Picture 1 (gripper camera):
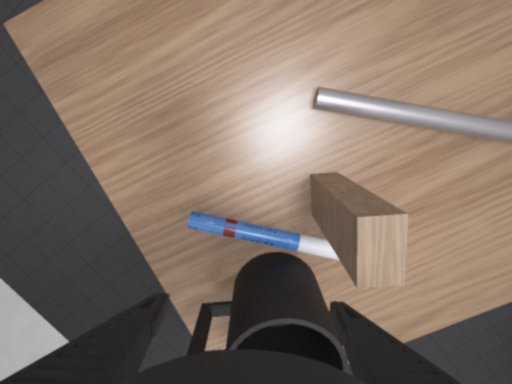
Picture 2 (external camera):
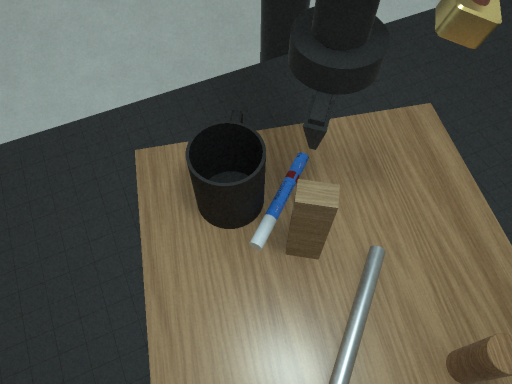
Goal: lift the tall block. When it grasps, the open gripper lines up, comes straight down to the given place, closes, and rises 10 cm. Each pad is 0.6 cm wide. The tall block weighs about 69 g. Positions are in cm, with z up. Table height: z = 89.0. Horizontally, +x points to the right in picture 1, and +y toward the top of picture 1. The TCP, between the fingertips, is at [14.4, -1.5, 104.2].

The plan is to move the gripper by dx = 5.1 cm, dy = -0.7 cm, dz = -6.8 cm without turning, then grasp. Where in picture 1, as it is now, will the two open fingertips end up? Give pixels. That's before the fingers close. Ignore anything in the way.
[279, 246] and [380, 252]

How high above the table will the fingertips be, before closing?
8.3 cm

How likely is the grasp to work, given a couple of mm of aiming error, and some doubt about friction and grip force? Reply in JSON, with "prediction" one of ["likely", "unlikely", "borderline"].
{"prediction": "likely"}

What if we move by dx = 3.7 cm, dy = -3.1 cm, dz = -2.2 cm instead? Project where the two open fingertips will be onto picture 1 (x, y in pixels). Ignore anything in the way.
[257, 327] and [386, 333]

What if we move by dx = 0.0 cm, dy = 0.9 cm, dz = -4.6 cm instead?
[192, 236] and [310, 242]

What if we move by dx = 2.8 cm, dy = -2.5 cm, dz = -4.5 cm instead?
[242, 292] and [355, 297]

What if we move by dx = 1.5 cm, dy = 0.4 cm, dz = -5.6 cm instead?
[221, 238] and [332, 243]

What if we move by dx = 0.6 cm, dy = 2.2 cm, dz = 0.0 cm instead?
[182, 249] and [348, 257]

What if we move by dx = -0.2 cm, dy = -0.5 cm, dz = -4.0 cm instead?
[186, 264] and [306, 270]

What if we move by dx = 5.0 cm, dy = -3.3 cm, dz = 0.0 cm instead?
[289, 366] and [438, 373]
